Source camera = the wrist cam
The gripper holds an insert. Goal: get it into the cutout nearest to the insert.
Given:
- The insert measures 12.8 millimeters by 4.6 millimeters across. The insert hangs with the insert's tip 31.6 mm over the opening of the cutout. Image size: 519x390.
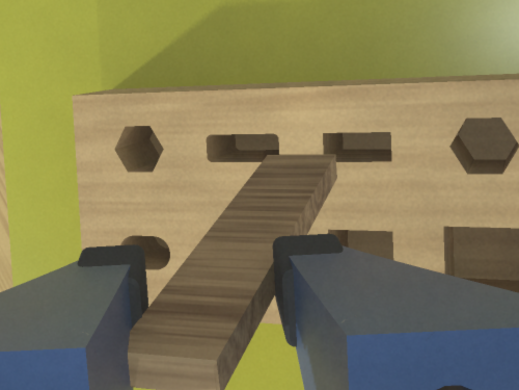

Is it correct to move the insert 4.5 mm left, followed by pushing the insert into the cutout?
No. That move goes the wrong way. Swing the insert's rear end 11° toward the top of the picture, pivoting on its tip. Shift the insert 4.5 mm right. Then guide it straight in.
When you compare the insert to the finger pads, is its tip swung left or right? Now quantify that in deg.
19° right
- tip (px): [302, 165]
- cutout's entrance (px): [356, 147]
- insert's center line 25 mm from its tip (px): [270, 214]
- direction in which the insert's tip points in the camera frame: [0.39, -0.29, 0.88]
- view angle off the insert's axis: 23°
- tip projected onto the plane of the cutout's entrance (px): [335, 145]
